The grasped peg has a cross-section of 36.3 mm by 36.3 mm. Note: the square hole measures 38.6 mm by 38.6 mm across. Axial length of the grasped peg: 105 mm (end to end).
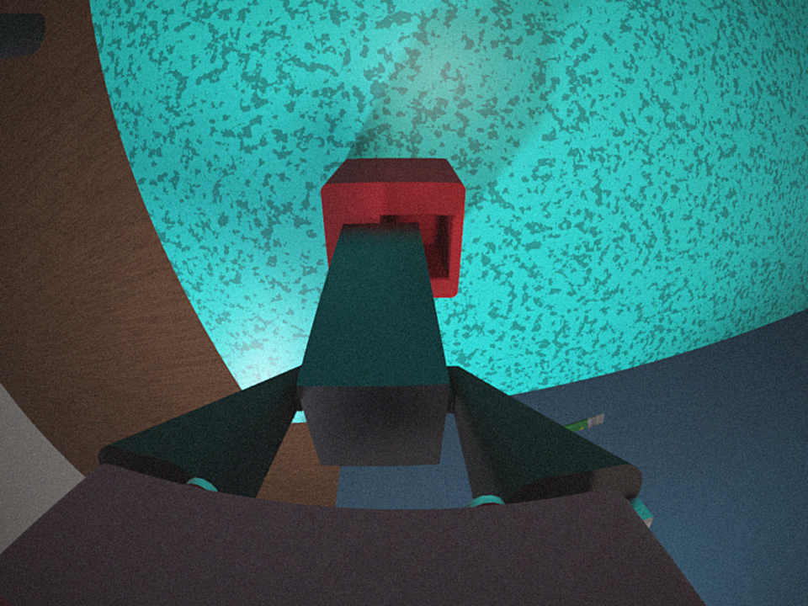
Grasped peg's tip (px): (381, 256)
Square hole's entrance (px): (416, 248)
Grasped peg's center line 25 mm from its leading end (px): (380, 281)
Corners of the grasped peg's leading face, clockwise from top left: (342, 224), (418, 222), (417, 287), (348, 288)
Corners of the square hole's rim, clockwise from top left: (381, 215), (453, 216), (449, 278), (383, 278)
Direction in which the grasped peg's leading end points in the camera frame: [-0.04, -0.55, 0.83]
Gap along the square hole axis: 21 mm
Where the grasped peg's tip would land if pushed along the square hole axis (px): (383, 240)
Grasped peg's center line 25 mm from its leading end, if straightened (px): (378, 281)

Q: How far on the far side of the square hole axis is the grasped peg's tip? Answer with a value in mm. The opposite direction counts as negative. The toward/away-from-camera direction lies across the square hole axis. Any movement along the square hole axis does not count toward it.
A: -4

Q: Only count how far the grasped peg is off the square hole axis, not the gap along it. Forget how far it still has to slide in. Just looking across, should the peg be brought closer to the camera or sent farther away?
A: farther away

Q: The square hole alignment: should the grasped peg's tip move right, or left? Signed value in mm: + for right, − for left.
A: 18

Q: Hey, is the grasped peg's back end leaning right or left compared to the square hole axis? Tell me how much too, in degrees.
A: 2° right

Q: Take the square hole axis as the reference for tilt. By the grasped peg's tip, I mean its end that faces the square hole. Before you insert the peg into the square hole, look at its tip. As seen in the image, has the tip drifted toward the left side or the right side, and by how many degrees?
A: The left side, 2 degrees

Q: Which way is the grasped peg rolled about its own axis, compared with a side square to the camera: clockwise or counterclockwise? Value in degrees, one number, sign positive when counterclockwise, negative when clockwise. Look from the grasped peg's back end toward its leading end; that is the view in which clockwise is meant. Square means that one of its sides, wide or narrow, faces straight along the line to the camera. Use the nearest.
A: 4
